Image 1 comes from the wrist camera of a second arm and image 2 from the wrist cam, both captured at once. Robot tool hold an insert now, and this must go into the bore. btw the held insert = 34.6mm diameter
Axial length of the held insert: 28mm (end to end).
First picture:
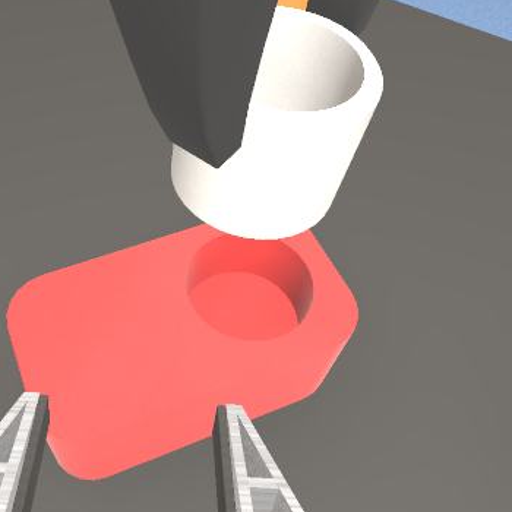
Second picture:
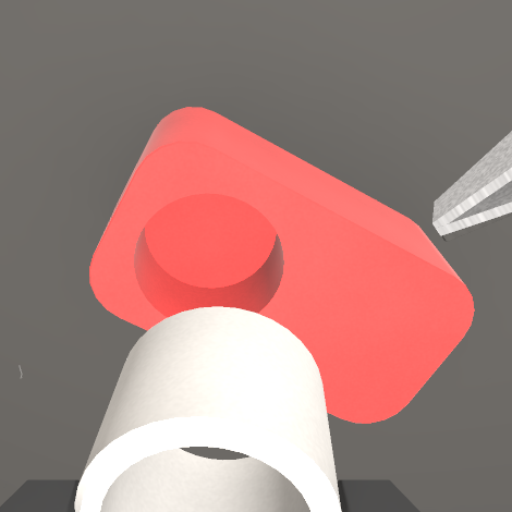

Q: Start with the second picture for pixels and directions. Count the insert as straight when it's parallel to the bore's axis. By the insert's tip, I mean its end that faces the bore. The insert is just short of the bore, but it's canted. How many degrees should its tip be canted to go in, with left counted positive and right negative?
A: +4°

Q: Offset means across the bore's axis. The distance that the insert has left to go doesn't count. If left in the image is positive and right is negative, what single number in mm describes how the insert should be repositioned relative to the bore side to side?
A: +3 mm

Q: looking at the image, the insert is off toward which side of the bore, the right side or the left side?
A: the right side

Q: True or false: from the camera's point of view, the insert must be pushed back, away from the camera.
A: False

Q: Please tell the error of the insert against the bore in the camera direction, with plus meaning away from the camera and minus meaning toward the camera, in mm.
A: +4 mm

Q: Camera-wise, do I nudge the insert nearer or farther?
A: nearer
